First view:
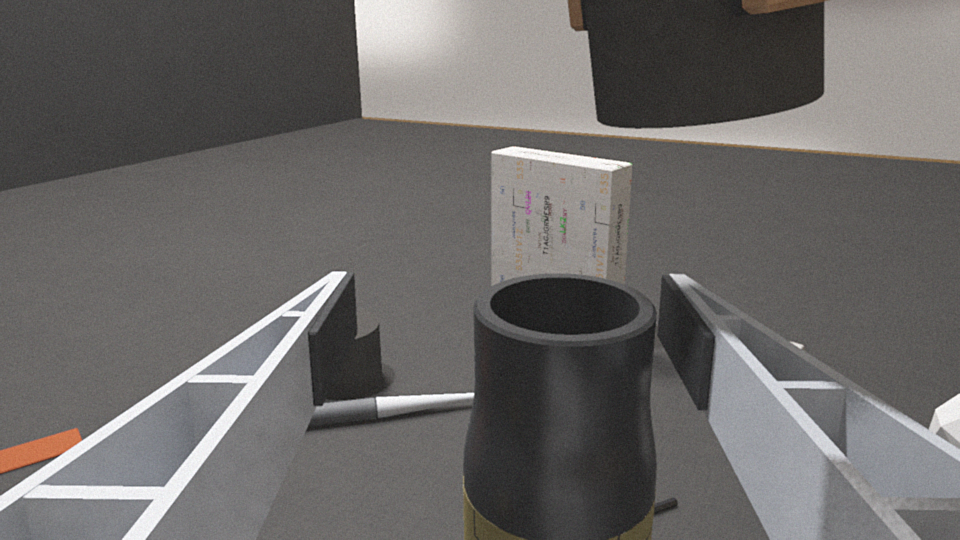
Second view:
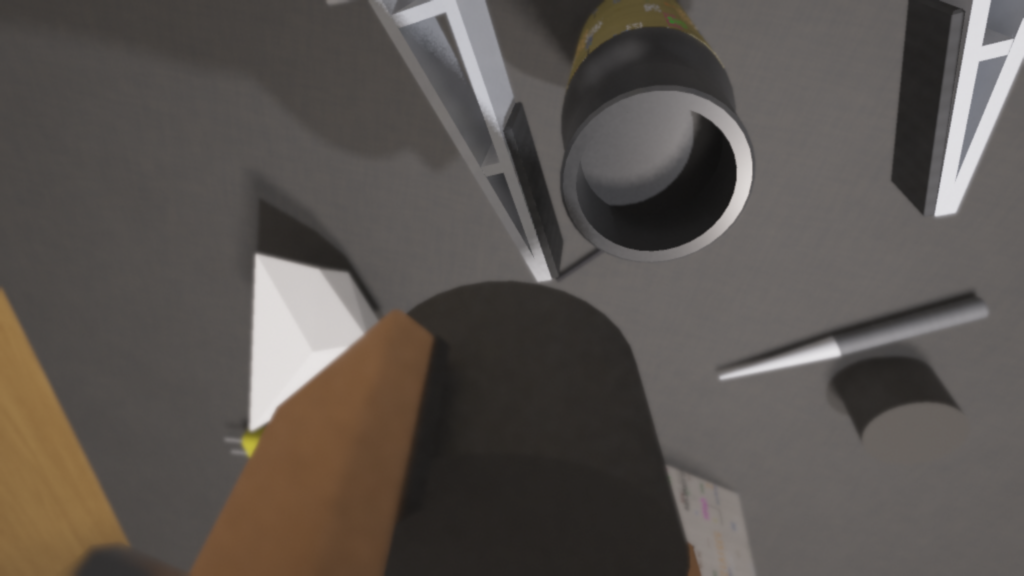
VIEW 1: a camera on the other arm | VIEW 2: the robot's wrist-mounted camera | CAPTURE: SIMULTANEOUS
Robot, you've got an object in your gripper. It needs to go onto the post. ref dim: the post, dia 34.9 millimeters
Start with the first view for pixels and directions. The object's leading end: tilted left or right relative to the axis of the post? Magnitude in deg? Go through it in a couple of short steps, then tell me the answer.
Leading end at [705, 105]
10 mm back along its center line: [702, 52]
If it were straight, that would be at [710, 51]
The difference has a component of 8.3 px left
At about 5.57 px/mm, that's 8.3 / 5.57 = 1.5 mm
Its rear end leans asin(1.5 / 10) = 9° that way, so its leading end points right
=> right, 9°
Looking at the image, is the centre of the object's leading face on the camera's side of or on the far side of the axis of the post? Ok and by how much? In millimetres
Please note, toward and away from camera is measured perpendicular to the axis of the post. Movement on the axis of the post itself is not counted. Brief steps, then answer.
The first view: leading end at [705, 105], post at [564, 303]
The second view: leading end at [505, 390], post at [654, 184]
Let g be the gap along the axis, d the offset away from the first view's camera, and s the offset to the right in the first view
s ≈ 23.9 mm
In the first view it looks 38.9 mm out along the axis: 0.92 g + 0.38 d - 0.04 s = 38.9
In the second view it looks 27.1 mm out along the axis: 0.41 g + 0.9 d - 0.16 s = 27.1
Solving: g = 35.9 mm, d = 18.0 mm
=> far side, 18.0 mm
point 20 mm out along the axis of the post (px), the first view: [567, 202]
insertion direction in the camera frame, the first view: [0.01, 0.94, 0.34]
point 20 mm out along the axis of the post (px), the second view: [662, 238]
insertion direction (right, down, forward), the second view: [0.15, -0.57, 0.81]
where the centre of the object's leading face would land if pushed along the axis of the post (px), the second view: [533, 268]
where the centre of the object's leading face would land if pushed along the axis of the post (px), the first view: [688, 279]
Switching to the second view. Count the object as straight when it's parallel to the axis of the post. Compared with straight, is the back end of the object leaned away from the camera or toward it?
Toward the camera
